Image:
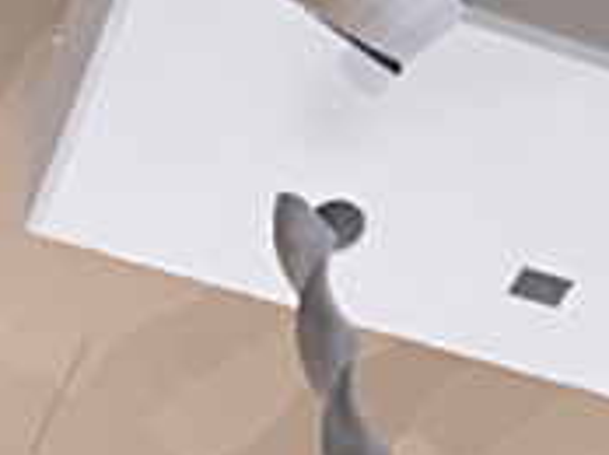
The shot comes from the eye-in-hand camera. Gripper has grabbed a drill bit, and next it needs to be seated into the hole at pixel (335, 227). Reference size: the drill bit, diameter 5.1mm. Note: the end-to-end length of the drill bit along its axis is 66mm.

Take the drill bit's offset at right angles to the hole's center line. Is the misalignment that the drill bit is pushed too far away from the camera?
No
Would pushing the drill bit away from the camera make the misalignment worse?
No
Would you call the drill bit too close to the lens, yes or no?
Yes
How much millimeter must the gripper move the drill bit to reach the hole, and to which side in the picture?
3.1 mm to the right
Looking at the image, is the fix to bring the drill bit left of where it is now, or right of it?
The fix is to bring it right.
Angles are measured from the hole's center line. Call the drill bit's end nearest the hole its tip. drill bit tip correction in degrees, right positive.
5
